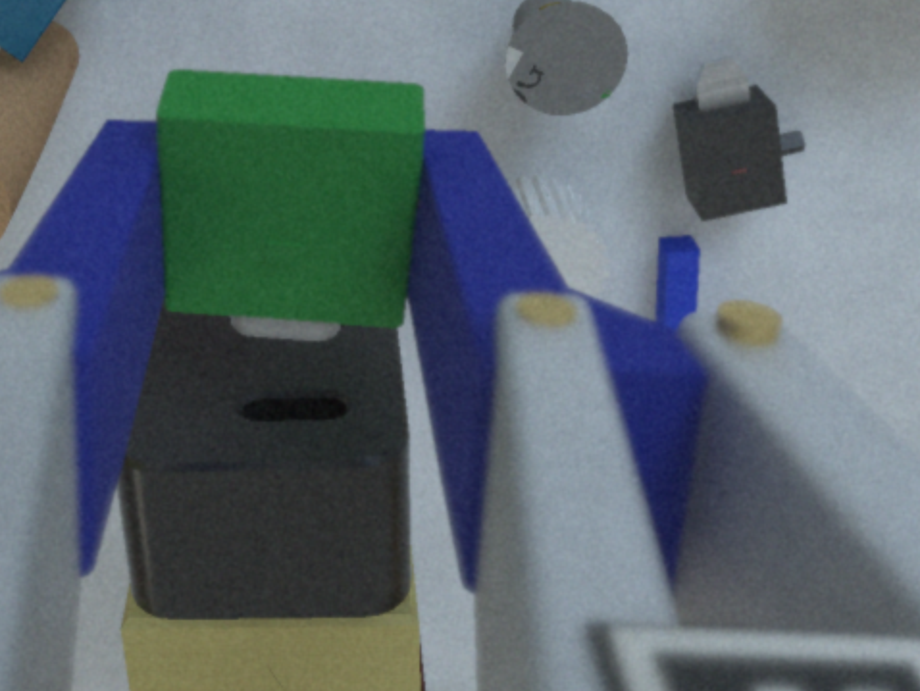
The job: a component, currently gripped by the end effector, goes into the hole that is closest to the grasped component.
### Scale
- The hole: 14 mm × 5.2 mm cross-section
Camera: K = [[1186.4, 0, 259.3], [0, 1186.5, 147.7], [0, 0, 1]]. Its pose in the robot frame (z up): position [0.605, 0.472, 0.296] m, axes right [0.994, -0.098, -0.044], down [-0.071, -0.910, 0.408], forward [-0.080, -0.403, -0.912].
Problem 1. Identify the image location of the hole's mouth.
(293, 405)
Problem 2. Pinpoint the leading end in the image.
(285, 325)
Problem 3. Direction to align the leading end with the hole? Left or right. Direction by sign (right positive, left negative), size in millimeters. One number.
0.5
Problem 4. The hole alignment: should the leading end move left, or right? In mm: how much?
right, 0.5 mm
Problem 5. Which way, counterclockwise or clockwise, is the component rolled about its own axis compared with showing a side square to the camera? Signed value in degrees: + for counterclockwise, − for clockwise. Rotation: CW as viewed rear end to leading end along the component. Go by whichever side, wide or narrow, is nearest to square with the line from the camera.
-3
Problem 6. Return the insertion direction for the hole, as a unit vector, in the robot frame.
[-0.04, -1.00, 0.00]
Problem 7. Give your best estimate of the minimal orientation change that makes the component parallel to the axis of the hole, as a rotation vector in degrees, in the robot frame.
[-11, 0, 5]
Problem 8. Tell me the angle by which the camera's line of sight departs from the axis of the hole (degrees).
54°
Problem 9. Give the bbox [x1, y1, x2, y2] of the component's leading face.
[233, 310, 336, 341]
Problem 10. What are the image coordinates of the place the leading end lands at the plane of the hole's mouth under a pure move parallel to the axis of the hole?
(291, 427)
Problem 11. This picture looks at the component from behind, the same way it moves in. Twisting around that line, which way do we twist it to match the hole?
Counterclockwise.
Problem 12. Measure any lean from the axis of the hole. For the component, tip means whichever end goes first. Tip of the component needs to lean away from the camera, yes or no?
No
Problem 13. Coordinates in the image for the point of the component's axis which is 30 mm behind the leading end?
(291, 123)
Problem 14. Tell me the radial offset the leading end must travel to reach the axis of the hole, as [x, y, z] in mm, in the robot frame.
[0.2, 0.0, -4.8]
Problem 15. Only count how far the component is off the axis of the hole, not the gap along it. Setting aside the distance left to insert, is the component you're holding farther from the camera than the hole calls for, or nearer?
Nearer
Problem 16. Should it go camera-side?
No.
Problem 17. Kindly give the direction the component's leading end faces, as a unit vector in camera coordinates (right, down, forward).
[-0.01, 0.82, 0.57]
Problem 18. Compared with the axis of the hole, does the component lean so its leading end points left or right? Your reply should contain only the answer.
left
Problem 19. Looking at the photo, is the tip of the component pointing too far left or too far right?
It's pointing too far left.
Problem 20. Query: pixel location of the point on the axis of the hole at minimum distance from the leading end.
(287, 305)
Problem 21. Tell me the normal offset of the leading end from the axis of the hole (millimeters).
4.8 mm
